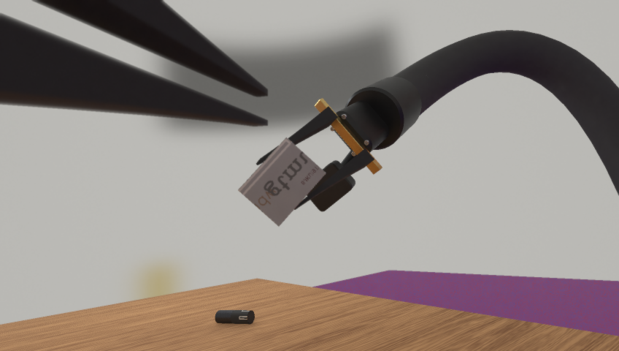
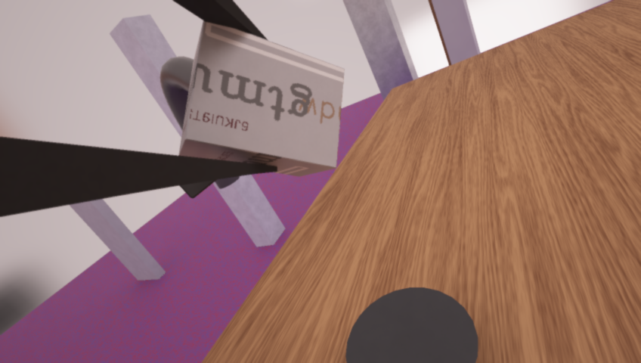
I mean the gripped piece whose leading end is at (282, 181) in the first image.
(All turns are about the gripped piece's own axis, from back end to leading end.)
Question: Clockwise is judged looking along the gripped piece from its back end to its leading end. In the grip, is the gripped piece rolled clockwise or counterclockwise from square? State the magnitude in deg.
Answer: 8 degrees clockwise
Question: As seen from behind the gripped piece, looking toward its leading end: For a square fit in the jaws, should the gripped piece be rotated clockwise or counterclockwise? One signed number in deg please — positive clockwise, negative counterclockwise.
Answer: -8
